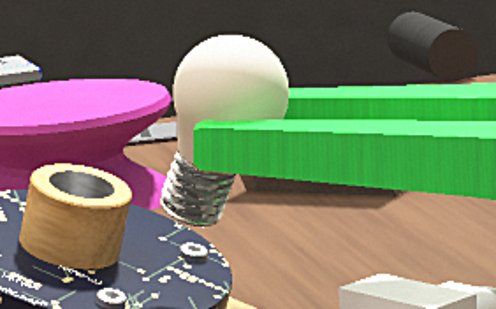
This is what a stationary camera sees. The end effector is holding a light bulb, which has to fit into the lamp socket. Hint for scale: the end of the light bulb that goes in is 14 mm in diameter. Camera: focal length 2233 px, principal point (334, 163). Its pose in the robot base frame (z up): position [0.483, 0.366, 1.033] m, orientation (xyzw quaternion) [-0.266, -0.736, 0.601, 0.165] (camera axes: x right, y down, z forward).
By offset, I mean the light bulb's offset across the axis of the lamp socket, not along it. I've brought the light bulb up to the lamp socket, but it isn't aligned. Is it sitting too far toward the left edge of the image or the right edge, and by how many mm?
The right edge, 24 mm
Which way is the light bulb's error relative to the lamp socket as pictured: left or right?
Right
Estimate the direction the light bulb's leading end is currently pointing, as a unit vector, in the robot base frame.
[0.18, -0.42, -0.89]
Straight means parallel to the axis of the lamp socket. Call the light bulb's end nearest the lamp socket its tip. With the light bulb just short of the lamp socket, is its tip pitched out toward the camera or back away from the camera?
Back away from the camera
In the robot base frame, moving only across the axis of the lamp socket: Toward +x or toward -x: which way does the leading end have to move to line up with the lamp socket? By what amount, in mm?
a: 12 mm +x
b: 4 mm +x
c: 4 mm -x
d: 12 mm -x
a
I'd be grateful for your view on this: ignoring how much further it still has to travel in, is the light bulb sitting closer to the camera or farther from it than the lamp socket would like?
closer
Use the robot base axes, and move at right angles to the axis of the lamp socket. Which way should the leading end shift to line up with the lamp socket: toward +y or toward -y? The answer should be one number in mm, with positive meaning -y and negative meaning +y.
21
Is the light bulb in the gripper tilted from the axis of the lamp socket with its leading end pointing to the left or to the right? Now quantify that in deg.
6° left
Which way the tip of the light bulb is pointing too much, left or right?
It points too much to the left.
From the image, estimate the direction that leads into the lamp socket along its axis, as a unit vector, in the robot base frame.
[0.16, -0.28, -0.95]
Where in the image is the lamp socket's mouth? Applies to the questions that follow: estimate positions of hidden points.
(81, 184)
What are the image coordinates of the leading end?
(189, 210)
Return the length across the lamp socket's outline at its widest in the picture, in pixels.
67
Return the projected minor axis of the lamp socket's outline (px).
25
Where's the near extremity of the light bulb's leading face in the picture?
(186, 225)
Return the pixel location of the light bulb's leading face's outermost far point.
(192, 195)
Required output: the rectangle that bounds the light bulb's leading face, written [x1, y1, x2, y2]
[159, 193, 219, 227]
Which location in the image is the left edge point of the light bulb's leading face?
(159, 201)
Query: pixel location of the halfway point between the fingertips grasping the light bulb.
(201, 128)
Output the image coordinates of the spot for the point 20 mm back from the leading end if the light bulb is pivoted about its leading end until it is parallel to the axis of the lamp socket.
(208, 124)
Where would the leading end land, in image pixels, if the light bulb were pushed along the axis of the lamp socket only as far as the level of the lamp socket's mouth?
(186, 226)
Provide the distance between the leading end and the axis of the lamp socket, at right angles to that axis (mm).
26
